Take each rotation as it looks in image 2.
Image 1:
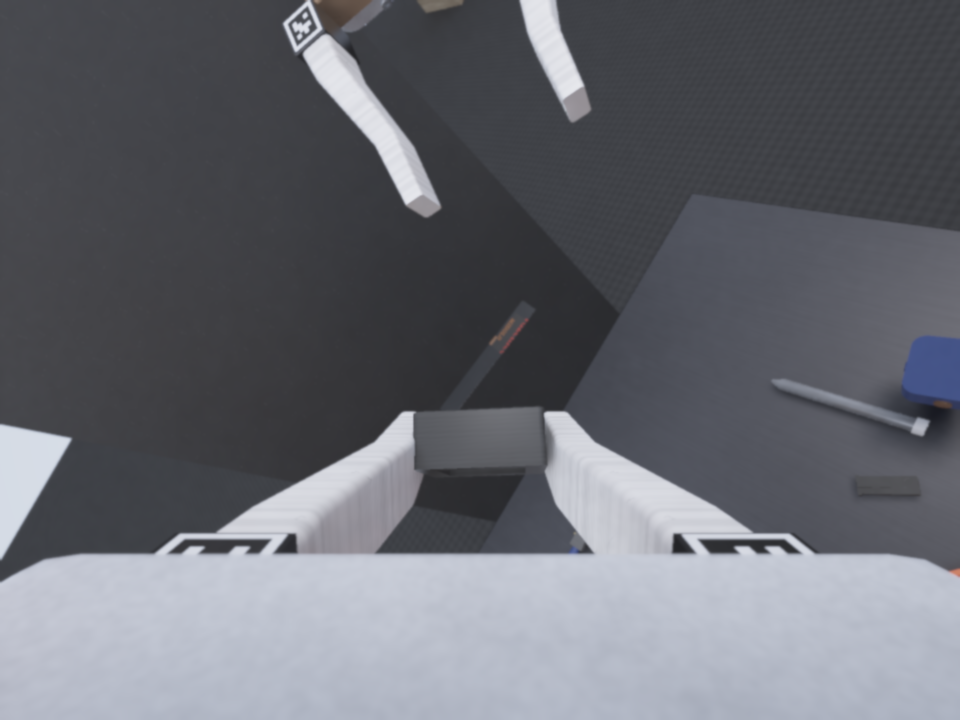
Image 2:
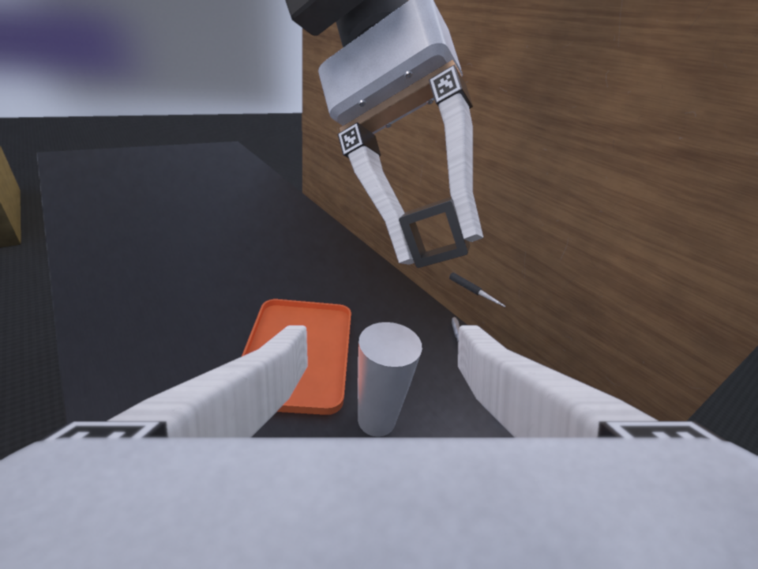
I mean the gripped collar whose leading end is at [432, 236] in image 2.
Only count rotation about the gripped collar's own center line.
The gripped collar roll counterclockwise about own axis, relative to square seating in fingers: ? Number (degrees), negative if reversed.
-5
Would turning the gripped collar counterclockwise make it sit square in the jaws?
Yes
